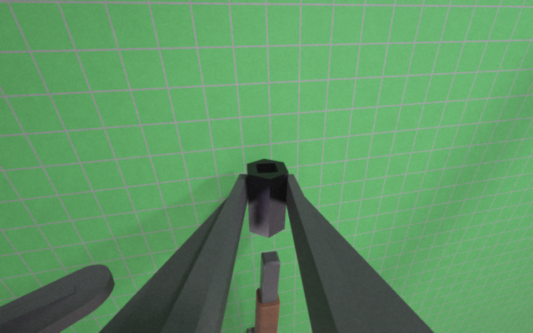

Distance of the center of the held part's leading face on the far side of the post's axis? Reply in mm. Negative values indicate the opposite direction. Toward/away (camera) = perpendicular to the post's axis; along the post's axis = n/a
6.5

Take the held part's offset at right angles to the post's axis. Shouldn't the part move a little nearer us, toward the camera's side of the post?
Yes

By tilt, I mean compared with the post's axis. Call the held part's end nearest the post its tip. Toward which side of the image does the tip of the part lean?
Right

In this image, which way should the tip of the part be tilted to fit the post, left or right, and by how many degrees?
Left, 2 degrees

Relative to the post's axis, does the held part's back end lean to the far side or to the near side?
Near side

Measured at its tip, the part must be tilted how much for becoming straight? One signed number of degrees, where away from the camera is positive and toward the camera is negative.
-4°

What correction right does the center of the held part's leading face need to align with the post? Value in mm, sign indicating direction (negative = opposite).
3.8

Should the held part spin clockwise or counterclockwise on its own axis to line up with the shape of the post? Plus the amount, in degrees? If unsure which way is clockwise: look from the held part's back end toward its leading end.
Counterclockwise, 4°
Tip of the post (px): (270, 256)
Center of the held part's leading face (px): (265, 223)
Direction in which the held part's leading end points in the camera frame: [-0.01, 0.90, 0.44]
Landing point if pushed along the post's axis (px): (264, 247)
